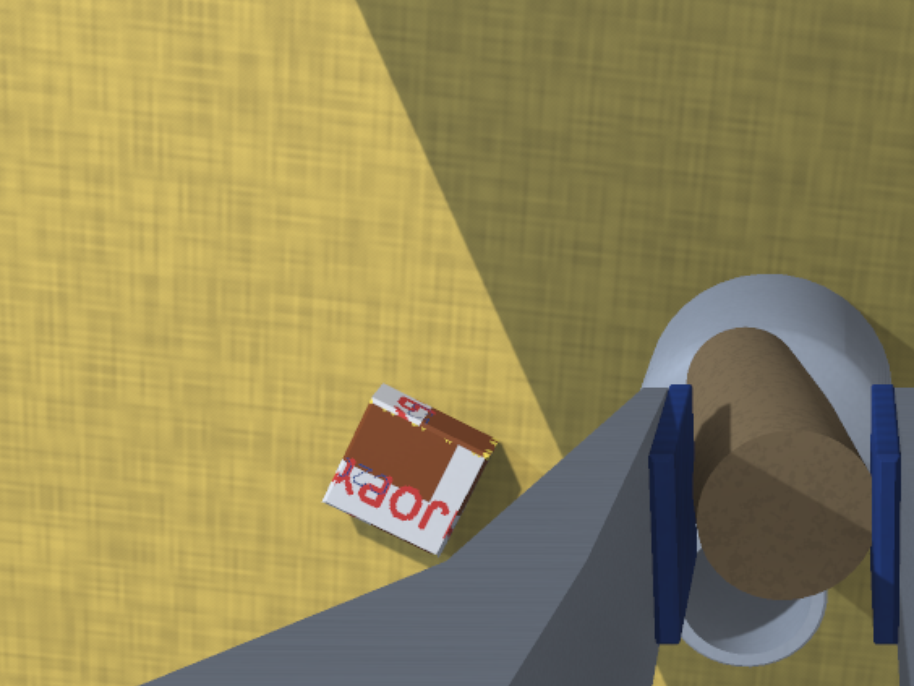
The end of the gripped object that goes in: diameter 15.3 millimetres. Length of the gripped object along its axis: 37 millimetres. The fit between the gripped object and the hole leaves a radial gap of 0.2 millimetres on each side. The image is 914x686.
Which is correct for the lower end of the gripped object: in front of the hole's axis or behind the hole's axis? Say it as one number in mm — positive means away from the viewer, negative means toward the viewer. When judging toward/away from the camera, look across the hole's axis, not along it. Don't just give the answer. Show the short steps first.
Tip at (743, 381), hole at (745, 594)
Gap along the axis ≈ 6.3 mm
Pushed straight in, it lands at (746, 364)
Its miss has a component of 228.6 px toward the viewer
Scale that way ≈ 8.07 px/mm
Offset = 228.6 / 8.07 = 28.3 mm
=> -28.3
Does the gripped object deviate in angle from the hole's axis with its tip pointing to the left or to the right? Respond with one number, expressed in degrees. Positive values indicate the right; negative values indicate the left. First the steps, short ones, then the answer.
Tip at (743, 381)
30 mm back along its center line: (778, 485)
If it were straight, that would be at (726, 484)
The difference has a component of 51.5 px to the right
At about 10.89 px/mm, that's 51.5 / 10.89 = 4.7 mm
Its tail end leans asin(4.7 / 30) = 9° that way, so its tip points to the left
=> -9
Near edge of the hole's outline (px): (753, 534)
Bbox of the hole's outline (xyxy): [679, 533, 811, 654]
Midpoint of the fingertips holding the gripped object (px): (782, 469)
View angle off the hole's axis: 26°
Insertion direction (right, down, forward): [0.01, -0.31, 0.95]
